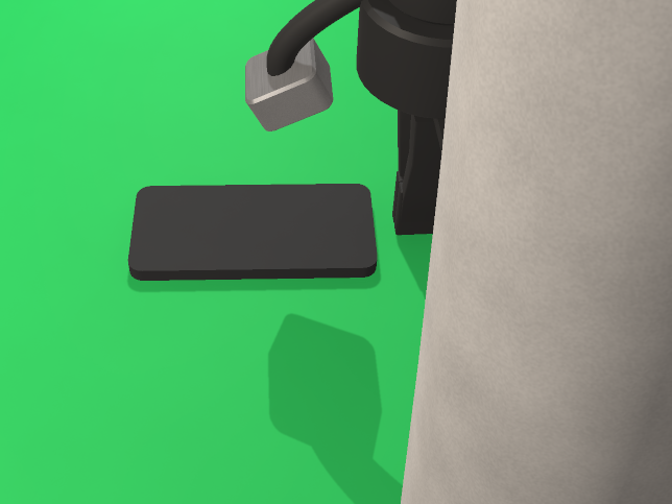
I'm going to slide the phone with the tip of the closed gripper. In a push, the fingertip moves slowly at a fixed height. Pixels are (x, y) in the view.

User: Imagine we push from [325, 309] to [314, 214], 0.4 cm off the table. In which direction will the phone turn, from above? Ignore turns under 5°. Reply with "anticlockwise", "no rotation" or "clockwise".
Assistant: anticlockwise
